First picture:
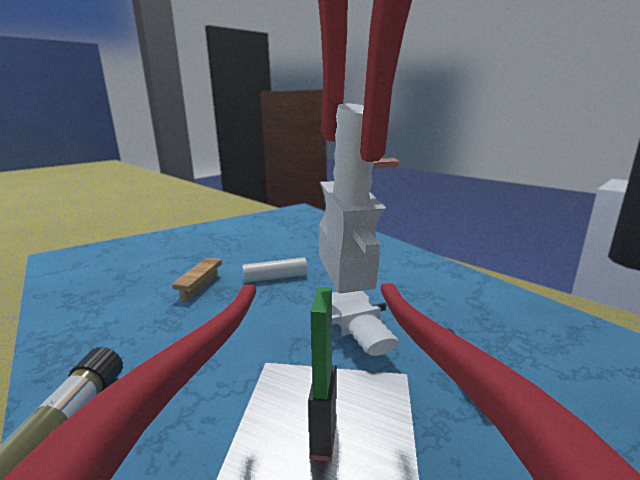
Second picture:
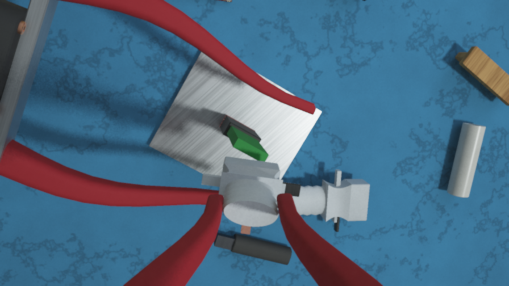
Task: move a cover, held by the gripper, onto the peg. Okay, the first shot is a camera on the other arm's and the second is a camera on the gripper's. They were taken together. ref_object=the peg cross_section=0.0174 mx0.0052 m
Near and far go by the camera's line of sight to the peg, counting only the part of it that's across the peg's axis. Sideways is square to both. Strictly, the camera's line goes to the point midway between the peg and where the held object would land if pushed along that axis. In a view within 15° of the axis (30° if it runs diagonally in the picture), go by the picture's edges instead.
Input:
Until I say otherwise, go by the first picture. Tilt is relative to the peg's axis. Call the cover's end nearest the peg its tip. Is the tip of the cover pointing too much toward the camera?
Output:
No

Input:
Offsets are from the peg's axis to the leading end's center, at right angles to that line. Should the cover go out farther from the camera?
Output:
No

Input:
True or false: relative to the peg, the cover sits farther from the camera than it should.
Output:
True

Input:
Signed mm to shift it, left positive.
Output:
8 mm

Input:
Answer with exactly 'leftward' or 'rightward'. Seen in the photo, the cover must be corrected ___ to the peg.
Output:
leftward

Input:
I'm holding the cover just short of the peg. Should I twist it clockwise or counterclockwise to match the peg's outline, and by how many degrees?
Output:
Clockwise, 22 degrees.

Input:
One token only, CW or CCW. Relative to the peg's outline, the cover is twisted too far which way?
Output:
CCW

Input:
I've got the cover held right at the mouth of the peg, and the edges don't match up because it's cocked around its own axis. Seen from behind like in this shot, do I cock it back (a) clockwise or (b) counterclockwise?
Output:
a

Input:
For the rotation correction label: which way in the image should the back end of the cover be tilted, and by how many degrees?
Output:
Left, 3°

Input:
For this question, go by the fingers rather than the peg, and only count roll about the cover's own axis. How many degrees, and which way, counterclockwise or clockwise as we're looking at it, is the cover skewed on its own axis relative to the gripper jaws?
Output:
9 degrees clockwise

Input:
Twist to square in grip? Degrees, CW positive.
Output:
-9°

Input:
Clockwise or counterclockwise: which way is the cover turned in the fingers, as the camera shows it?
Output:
clockwise
